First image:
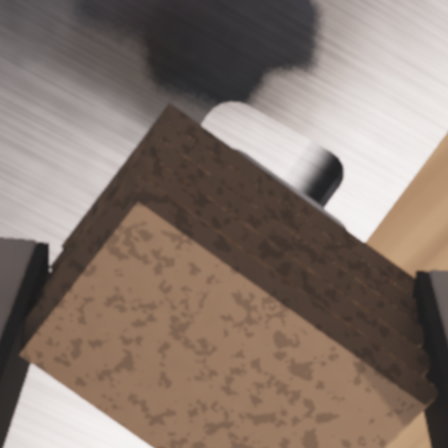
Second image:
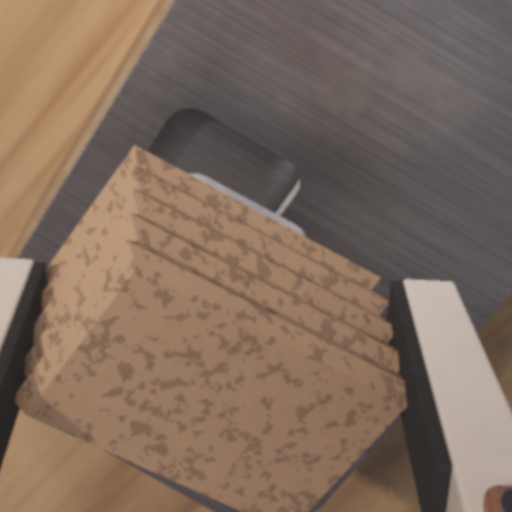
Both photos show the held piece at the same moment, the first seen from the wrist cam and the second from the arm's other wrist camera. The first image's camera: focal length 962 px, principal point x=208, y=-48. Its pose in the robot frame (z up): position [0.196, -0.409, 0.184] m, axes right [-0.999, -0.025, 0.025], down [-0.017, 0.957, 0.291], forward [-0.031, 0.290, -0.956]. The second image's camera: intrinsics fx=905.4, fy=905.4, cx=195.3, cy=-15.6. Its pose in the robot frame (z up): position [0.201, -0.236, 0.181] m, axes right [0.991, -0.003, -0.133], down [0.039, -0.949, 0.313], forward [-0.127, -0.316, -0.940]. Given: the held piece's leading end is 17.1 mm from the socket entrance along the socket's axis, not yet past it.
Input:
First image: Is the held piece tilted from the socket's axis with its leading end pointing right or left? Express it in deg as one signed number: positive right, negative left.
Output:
9
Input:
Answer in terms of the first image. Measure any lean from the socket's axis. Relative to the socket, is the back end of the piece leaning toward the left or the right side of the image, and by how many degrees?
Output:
Toward the left side, 9 degrees
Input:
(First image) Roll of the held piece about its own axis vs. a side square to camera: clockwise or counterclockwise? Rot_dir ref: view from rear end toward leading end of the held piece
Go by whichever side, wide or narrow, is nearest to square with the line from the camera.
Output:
clockwise
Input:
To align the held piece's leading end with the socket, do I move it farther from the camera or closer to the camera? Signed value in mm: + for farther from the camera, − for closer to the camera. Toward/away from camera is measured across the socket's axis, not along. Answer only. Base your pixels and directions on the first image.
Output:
1
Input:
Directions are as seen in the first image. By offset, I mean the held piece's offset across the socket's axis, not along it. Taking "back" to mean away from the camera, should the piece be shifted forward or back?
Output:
back
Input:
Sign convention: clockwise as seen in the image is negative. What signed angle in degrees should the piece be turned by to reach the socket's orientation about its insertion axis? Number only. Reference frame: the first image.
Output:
3
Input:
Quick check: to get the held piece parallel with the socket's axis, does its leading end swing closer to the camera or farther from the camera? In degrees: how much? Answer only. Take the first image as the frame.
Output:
4 deg closer
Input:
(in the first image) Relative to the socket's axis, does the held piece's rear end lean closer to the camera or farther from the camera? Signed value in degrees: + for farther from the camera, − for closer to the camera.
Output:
-4
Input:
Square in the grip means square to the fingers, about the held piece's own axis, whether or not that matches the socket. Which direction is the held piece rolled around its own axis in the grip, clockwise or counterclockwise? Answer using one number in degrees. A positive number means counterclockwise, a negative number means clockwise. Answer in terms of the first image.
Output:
-32
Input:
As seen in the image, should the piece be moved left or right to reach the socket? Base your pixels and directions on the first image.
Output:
Right
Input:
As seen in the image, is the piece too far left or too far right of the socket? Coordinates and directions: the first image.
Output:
Too far left
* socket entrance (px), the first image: x=248, y=189
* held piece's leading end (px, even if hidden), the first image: x=243, y=241
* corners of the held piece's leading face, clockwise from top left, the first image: x=224, y=137, x=356, y=232, x=261, y=340, x=135, y=250
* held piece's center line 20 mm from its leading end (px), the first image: x=228, y=320
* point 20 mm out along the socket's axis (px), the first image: x=257, y=259
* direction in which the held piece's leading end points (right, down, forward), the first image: [0.14, -0.24, 0.96]
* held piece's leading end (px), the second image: x=207, y=253
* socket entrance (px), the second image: x=208, y=191
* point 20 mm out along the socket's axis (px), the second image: x=193, y=257
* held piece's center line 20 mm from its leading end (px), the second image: x=213, y=343
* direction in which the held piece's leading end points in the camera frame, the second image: [-0.03, -0.36, 0.93]
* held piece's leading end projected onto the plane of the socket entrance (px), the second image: x=218, y=197
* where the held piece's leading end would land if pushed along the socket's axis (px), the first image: x=237, y=183
